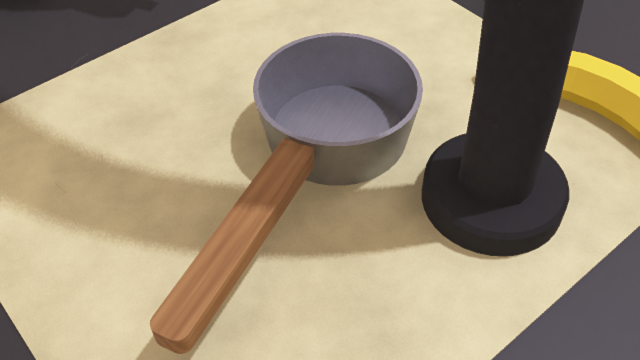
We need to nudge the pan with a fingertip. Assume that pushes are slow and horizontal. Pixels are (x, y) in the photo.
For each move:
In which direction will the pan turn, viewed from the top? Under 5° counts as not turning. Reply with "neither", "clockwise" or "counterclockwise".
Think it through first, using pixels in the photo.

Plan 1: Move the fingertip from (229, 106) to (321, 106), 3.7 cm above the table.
Center of mass: (328, 128)
The line of the push goes through the center of mass.
That leaves almost no lever to turn it.
Answer: neither
